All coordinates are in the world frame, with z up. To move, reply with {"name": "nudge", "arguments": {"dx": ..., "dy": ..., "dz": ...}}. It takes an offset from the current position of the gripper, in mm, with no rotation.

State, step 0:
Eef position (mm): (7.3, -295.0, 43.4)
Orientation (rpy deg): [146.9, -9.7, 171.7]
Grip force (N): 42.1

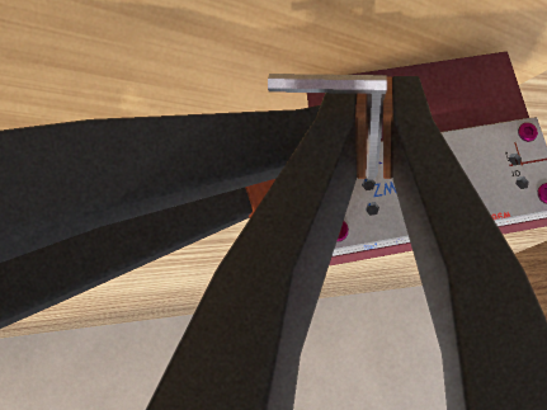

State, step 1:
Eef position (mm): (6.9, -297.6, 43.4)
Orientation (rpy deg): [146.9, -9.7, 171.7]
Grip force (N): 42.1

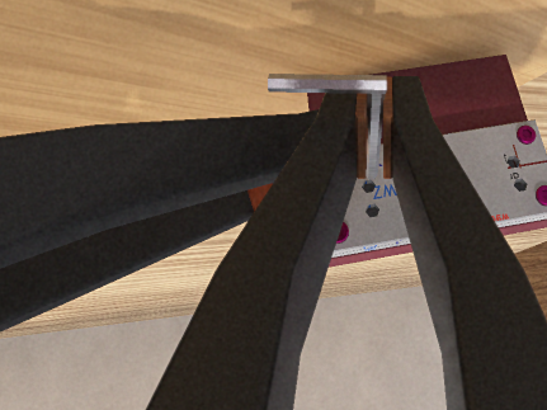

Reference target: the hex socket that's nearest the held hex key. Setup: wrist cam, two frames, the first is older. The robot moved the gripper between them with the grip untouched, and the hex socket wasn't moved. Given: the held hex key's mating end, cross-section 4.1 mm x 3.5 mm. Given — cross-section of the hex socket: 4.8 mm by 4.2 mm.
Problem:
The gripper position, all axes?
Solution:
(6.9, -297.6, 43.4)

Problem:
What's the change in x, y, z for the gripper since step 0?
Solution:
(-0.4, -2.6, 0.0)

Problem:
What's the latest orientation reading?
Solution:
[146.9, -9.7, 171.7]

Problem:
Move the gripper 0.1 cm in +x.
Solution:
{"name": "nudge", "arguments": {"dx": 1.0, "dy": 0.0, "dz": 0.0}}
